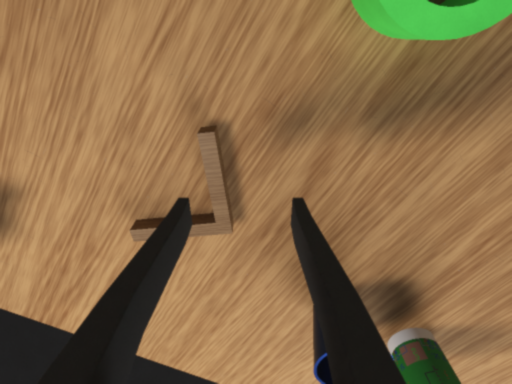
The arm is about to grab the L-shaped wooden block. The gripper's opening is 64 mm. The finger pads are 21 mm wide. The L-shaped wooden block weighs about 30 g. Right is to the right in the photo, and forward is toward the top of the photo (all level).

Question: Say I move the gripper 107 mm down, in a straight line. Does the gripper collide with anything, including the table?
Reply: Yes.

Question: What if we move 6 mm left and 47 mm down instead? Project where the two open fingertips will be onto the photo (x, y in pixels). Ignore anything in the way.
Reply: (195, 178) and (277, 178)

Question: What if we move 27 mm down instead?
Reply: (198, 191) and (287, 191)

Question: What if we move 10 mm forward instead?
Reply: (188, 197) and (292, 197)

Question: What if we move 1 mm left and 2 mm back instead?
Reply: (189, 214) and (289, 214)

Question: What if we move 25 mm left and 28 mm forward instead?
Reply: (143, 171) and (252, 171)

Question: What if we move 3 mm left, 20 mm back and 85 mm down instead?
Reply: (208, 180) and (277, 180)

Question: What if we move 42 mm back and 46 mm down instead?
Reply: (207, 223) and (282, 223)

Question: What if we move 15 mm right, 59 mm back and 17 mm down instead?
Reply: (222, 263) and (303, 263)
